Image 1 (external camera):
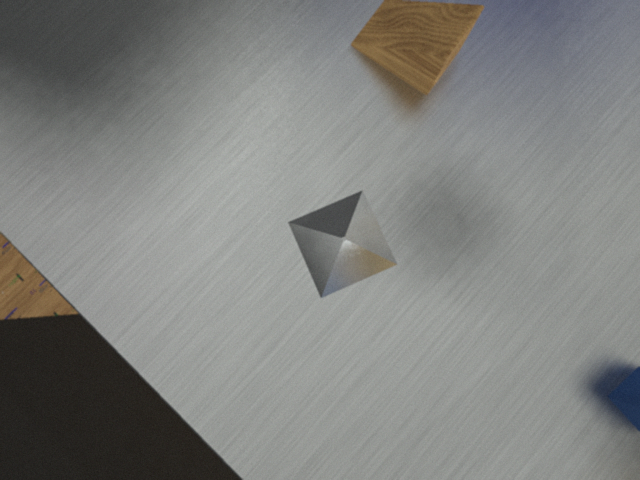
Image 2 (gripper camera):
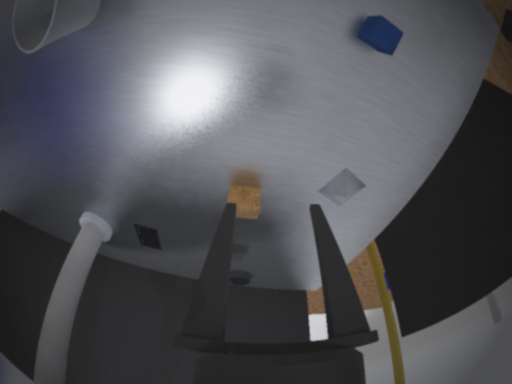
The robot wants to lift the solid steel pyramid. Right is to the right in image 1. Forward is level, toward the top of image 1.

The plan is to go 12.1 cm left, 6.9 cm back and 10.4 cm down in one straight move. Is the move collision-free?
Yes
